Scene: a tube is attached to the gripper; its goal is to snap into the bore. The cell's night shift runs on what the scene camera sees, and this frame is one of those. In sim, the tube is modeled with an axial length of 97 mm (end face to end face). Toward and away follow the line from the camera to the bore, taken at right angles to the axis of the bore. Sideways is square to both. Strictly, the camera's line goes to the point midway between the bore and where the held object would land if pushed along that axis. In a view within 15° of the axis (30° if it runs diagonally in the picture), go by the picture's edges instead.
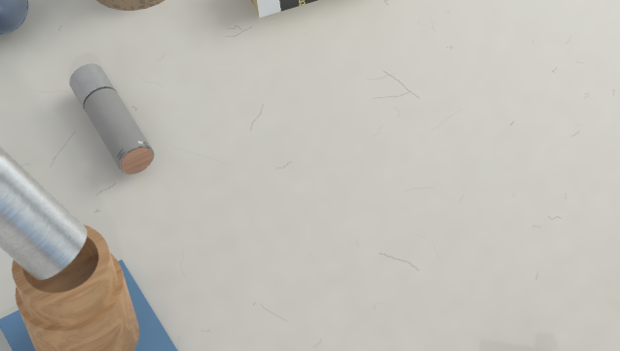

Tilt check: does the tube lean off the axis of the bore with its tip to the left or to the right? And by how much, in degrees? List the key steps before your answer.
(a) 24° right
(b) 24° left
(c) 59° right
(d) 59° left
Tip at [59, 251]
20 mm back along its center line: [16, 212]
If it were straight, that would be at [45, 213]
The difference has a component of 27.2 px to the left
At about 3.32 px/mm, that's 27.2 / 3.32 = 8.2 mm
Its upper end leans asin(8.2 / 20) = 24° that way, so its tip points to the right
So: a
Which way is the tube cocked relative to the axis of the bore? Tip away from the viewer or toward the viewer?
toward
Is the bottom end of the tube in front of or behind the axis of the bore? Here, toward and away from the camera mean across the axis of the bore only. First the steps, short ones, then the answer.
Tip at [59, 251], bore at [60, 261]
Gap along the axis ≈ 6.3 mm
Pushed straight in, it lands at [63, 263]
Its miss has a component of 2.6 px toward the viewer
Scale that way ≈ 2.44 px/mm
Offset = 2.6 / 2.44 = 1.1 mm
So: in front
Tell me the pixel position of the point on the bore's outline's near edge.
[70, 289]
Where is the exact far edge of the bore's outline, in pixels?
[51, 234]
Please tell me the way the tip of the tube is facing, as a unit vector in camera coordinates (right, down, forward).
[0.55, 0.66, 0.51]
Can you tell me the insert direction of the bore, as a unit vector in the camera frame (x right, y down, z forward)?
[0.03, 0.65, 0.76]
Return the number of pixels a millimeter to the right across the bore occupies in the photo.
3.2
